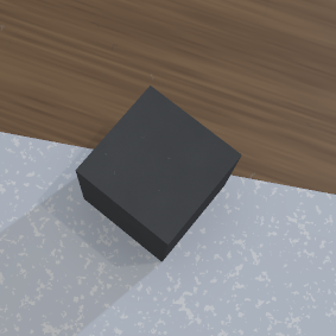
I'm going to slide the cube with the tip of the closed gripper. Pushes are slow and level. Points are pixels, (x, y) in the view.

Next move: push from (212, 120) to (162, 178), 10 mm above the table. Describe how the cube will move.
It slides along with almost no turn.
